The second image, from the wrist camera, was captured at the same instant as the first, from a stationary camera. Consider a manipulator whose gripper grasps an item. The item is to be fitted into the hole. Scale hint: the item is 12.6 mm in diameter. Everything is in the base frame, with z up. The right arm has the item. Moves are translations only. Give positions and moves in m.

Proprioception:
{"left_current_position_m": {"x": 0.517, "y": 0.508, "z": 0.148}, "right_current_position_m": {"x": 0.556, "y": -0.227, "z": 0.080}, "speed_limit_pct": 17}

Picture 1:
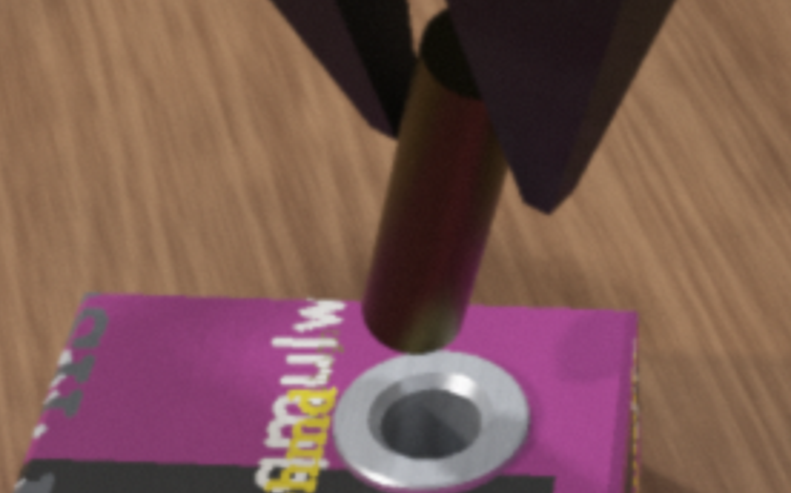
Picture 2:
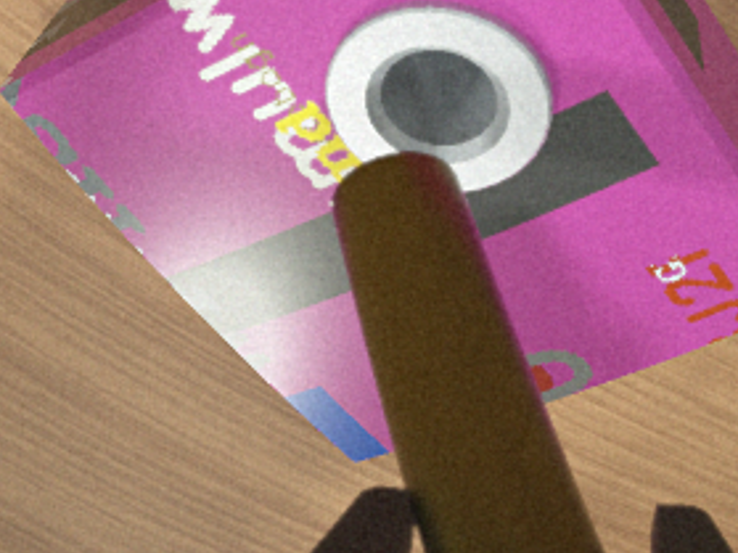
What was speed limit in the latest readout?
17%
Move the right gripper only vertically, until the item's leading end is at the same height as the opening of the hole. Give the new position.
{"x": 0.556, "y": -0.227, "z": 0.064}
